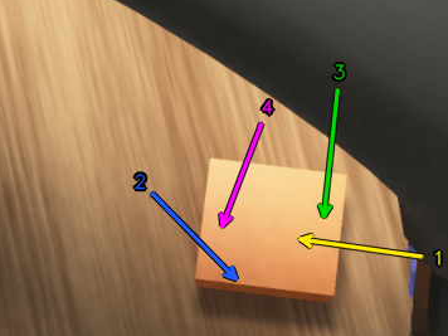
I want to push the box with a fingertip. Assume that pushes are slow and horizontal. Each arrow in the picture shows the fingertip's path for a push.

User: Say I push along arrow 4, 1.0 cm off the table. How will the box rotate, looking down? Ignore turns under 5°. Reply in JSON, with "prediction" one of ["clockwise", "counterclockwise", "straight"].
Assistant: {"prediction": "counterclockwise"}
